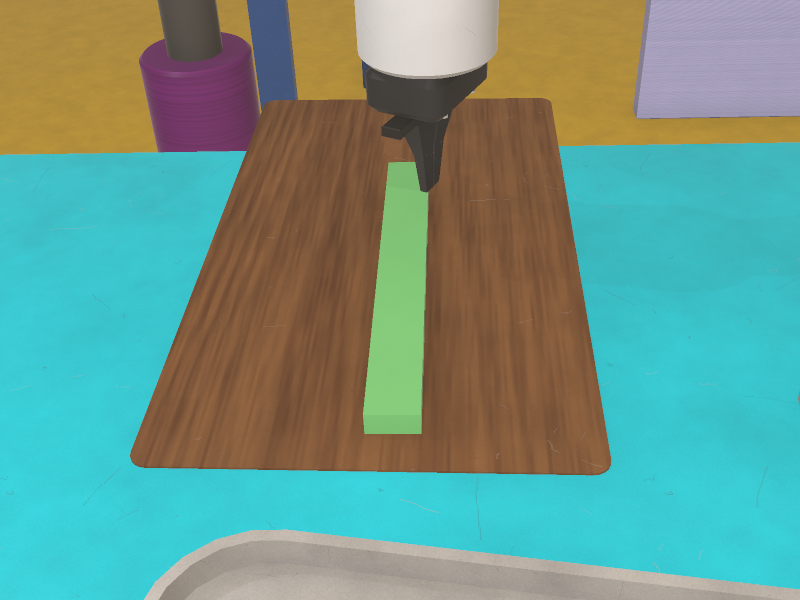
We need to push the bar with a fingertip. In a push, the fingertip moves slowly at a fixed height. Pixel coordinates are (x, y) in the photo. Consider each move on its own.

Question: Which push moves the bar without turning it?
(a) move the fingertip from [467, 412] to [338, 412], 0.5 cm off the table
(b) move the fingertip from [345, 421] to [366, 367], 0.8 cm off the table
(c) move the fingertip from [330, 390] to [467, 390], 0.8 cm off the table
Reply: (b)

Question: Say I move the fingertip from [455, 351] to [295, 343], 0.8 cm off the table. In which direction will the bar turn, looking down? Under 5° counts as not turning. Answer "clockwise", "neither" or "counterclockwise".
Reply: clockwise

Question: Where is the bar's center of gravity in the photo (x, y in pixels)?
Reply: [402, 274]
